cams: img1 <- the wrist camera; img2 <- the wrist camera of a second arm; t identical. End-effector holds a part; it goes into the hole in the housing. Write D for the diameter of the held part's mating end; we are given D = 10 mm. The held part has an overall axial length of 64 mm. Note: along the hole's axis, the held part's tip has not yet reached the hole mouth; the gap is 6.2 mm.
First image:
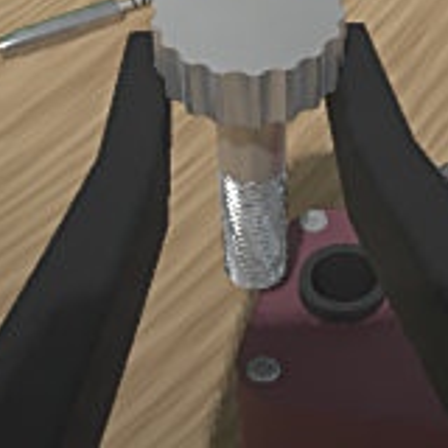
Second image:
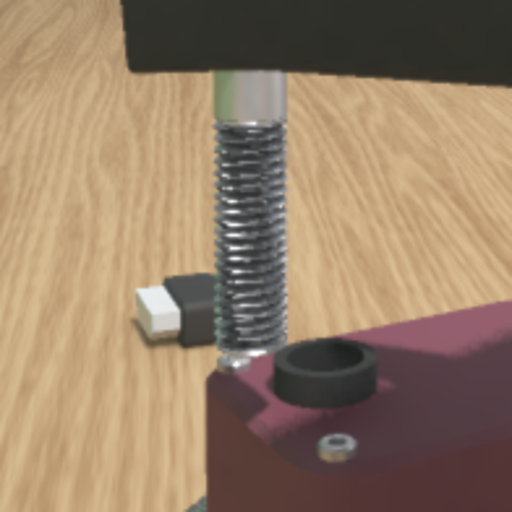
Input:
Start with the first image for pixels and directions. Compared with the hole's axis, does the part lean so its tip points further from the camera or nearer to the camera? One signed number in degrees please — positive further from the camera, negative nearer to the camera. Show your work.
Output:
Tip at (255, 267)
50 mm back along its center line: (250, 80)
If it were straight, that would be at (250, 80)
The difference has a component of 0.0 px nearer to the camera
At about 5.26 px/mm, that's 0.0 / 5.26 = 0.0 mm
Its upper end leans asin(0.0 / 50) = 0° that way
Answer: 0
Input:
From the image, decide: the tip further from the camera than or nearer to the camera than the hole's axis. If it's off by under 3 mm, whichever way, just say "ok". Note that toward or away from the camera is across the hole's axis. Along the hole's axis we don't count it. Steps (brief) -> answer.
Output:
The first image: tip at (255, 267), hole at (344, 276)
The second image: tip at (251, 345), hole at (325, 356)
Let g be the gap along the axis, d the offset away from the first image's camera, and s the offset to the right in the first image
s ≈ -14.5 mm
In the first image it looks 0.5 mm out along the axis: 0.51 g + 0.85 d + 0.07 s = 0.5
In the second image it looks 1.8 mm out along the axis: 0.93 g + 0.29 d + 0.23 s = 1.8
Solving: g = 6.1 mm, d = -1.9 mm
Answer: ok
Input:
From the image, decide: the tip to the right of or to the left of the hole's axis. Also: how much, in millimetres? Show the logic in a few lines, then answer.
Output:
Tip at (255, 267), hole at (344, 276)
Gap along the axis ≈ 6.2 mm
Pushed straight in, it lands at (255, 284)
Its miss has a component of 88.1 px to the left
Scale that way ≈ 6.08 px/mm
Offset = 88.1 / 6.08 = 14.5 mm
Answer: Left, 14.5 mm
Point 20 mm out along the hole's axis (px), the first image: (349, 216)
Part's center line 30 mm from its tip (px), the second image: (250, 130)
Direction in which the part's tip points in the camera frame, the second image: [-0.03, 0.99, 0.15]
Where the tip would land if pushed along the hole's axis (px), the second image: (251, 387)
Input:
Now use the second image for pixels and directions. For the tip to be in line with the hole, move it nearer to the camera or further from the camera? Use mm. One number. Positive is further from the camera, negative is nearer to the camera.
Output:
10.4
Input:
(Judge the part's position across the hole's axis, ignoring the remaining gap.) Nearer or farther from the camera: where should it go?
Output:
farther
